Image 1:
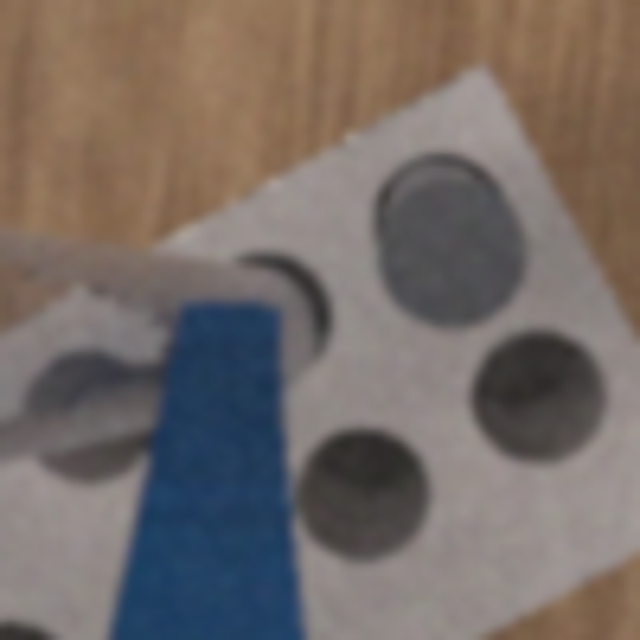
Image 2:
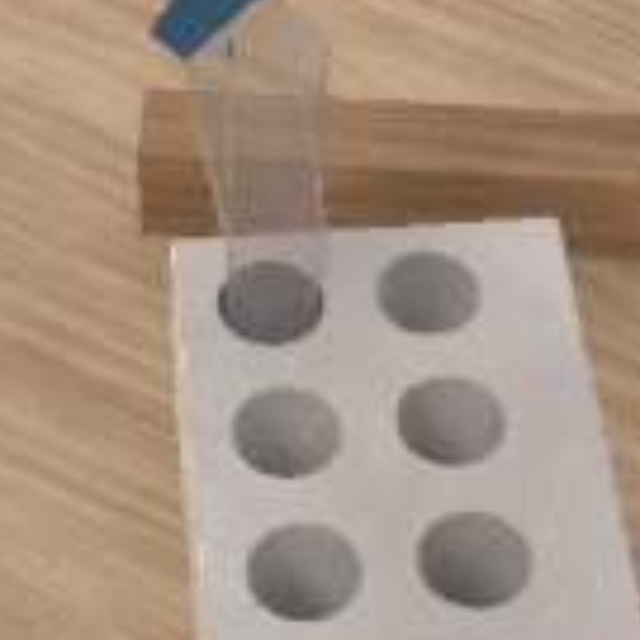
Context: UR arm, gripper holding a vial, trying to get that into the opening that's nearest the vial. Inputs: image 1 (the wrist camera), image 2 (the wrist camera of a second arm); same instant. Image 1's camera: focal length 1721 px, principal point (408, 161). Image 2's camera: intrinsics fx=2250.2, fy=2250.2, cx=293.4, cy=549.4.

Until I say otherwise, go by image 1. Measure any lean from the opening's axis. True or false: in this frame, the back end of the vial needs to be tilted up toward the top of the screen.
False

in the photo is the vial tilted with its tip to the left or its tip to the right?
right

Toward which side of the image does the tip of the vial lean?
Right

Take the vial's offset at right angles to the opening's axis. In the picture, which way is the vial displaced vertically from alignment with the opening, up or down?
Up

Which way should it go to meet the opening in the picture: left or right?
Left
